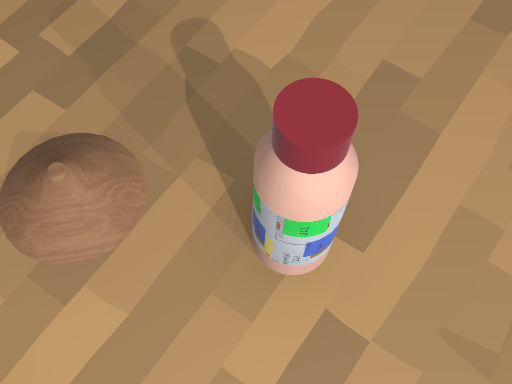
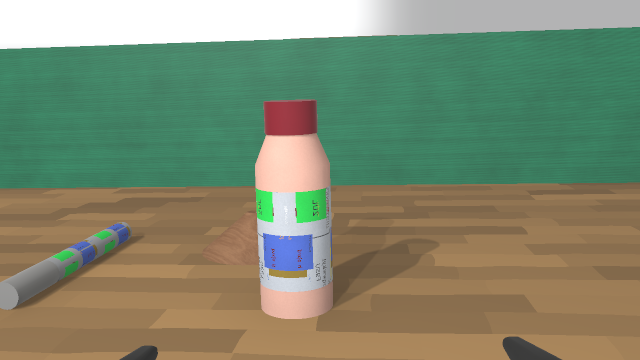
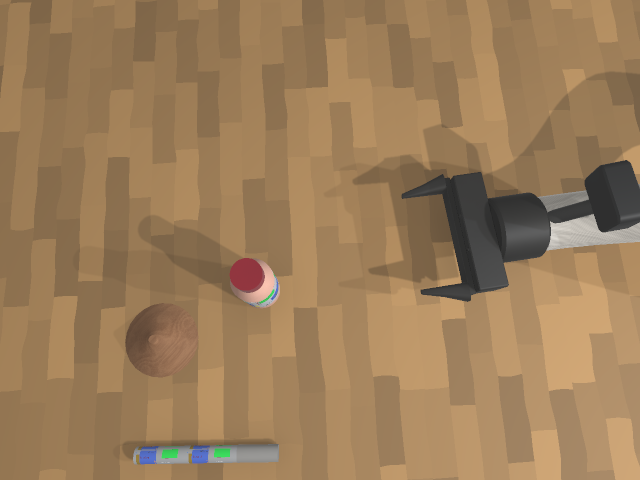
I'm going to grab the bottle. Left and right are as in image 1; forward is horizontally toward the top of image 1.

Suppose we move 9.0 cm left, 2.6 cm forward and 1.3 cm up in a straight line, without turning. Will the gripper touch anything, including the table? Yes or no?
No
